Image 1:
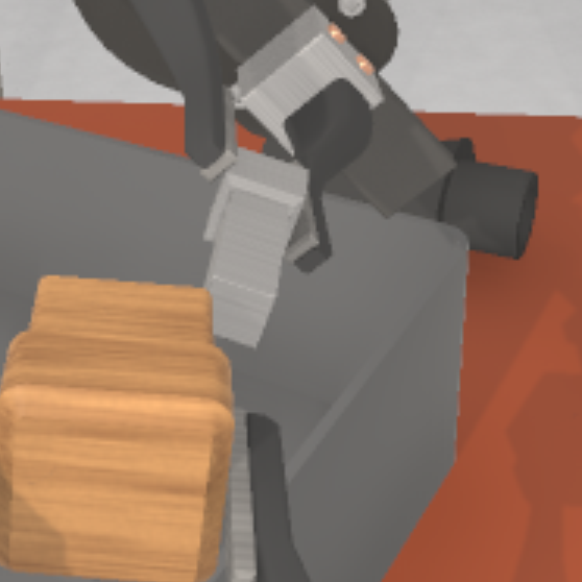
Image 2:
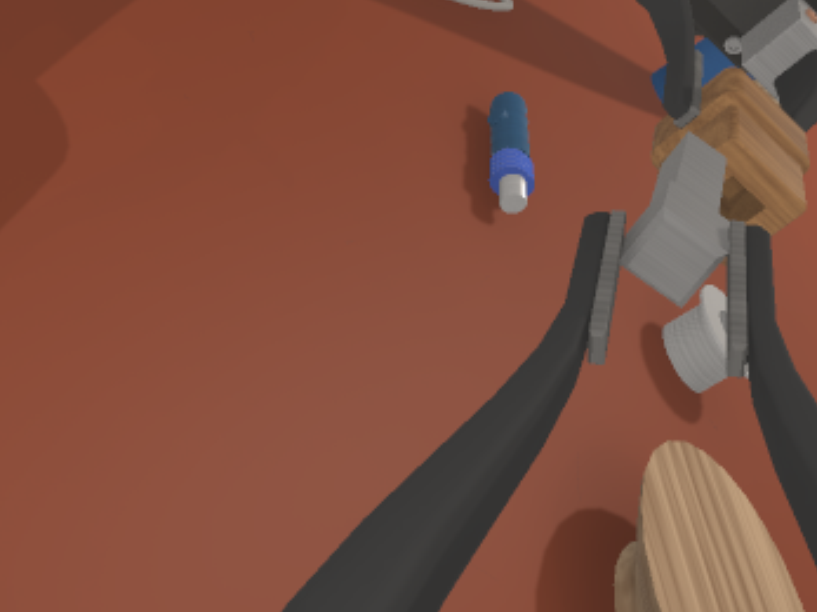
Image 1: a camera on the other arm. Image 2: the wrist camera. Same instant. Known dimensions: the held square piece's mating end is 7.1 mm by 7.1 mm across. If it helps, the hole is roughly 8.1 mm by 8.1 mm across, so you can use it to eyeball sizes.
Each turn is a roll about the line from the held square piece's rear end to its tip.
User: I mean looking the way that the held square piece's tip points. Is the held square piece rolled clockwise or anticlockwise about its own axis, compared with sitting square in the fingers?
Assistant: clockwise
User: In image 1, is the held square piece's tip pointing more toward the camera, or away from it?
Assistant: toward
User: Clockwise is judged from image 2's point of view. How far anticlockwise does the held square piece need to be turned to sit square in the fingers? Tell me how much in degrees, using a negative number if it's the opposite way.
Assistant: 32
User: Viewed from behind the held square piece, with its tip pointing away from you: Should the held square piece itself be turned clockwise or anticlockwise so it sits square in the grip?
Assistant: anticlockwise
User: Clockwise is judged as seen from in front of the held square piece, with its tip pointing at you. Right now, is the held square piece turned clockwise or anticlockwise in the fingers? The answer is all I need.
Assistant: anticlockwise
